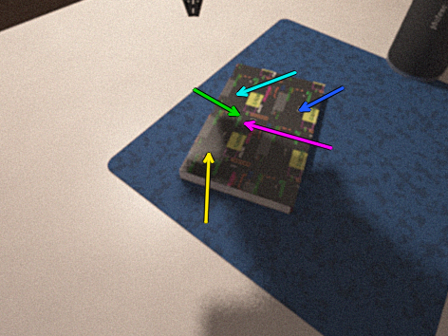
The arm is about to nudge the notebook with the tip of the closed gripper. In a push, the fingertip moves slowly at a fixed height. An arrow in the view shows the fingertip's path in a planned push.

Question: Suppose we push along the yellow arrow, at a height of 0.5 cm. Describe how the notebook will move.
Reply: It slides, and turns clockwise by about 15° (seen from above).
